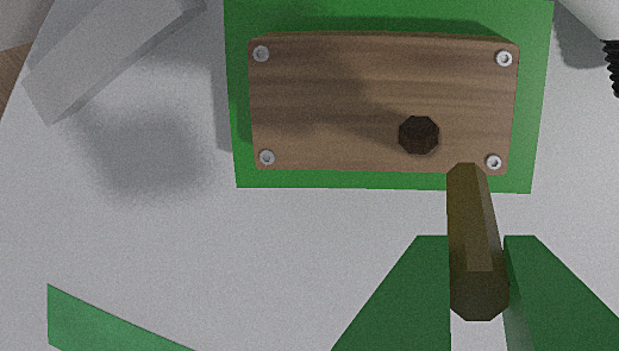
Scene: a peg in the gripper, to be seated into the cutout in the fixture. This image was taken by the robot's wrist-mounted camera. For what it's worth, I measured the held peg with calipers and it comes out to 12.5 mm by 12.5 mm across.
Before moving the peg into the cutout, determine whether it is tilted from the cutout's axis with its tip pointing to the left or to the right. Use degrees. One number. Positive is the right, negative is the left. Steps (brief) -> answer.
Tip at (465, 181)
50 mm back along its center line: (475, 261)
If it were straight, that would be at (487, 262)
The difference has a component of 12.0 px to the left
At about 4.35 px/mm, that's 12.0 / 4.35 = 2.8 mm
Its rear end leans asin(2.8 / 50) = 3° that way, so its tip points to the right
Answer: 3
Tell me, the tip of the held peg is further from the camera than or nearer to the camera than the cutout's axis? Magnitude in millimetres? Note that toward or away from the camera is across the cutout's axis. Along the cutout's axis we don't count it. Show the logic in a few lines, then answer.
Tip at (465, 181), cutout at (418, 135)
Gap along the axis ≈ 23.0 mm
Pushed straight in, it lands at (459, 157)
Its miss has a component of 27.9 px further from the camera
Scale that way ≈ 2.66 px/mm
Offset = 27.9 / 2.66 = 10.5 mm
Answer: 10.5 mm further
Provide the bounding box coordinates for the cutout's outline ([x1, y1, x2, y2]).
[398, 116, 439, 155]
